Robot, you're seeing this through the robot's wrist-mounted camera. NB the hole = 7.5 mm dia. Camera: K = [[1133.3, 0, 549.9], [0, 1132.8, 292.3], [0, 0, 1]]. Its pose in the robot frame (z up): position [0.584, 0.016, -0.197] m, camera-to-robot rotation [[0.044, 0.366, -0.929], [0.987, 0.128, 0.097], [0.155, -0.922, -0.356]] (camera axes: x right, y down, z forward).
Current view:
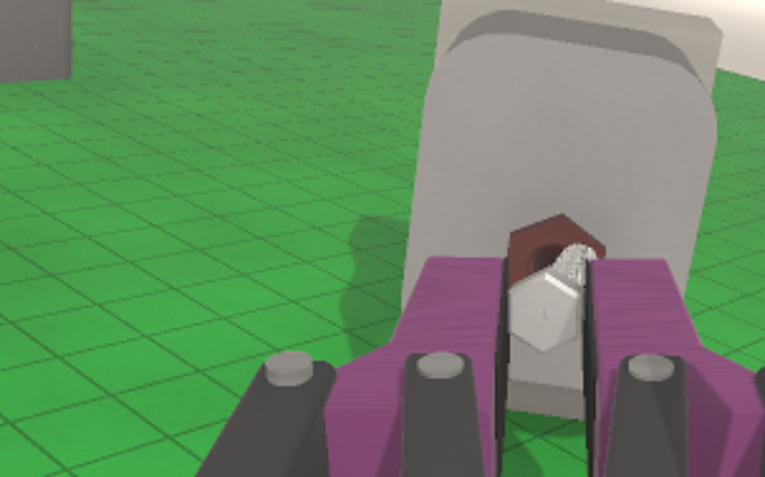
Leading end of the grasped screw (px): (578,262)
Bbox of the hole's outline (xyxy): [529, 247, 577, 292]
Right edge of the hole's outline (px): (577,270)
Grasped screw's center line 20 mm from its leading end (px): (559,292)
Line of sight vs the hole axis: 20 degrees
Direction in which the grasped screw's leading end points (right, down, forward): [0.16, -0.23, 0.96]
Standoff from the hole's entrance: 5 mm
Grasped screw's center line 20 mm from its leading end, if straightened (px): (579,311)
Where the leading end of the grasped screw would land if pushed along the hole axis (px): (578,251)
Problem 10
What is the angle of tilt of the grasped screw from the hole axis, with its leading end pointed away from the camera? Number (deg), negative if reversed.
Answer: 7
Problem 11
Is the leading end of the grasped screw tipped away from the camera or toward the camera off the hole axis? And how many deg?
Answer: 7 degrees away
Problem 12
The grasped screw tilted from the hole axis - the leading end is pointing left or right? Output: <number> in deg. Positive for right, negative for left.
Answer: 8
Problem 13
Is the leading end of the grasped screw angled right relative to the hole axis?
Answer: Yes
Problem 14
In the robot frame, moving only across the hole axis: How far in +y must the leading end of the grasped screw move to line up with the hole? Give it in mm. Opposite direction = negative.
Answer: -3
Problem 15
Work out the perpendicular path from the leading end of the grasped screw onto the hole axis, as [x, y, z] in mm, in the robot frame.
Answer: [-0.2, -3.4, -3.6]
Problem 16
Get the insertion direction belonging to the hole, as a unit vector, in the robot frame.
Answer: [-1.00, 0.06, 0.00]
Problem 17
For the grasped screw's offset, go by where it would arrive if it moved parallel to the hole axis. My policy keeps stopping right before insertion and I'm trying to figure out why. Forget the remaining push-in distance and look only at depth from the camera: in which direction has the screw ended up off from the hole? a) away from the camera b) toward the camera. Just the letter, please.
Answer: b
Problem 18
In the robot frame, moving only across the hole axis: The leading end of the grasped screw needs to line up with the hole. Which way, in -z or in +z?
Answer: -z
